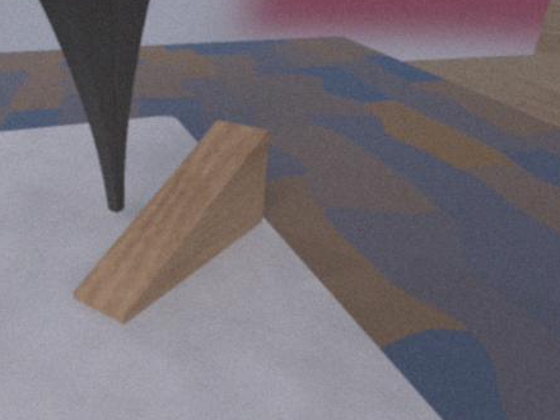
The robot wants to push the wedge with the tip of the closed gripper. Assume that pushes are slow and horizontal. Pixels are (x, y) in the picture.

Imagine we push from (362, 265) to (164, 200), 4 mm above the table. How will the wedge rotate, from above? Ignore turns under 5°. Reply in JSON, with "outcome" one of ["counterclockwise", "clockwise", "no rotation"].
{"outcome": "counterclockwise"}
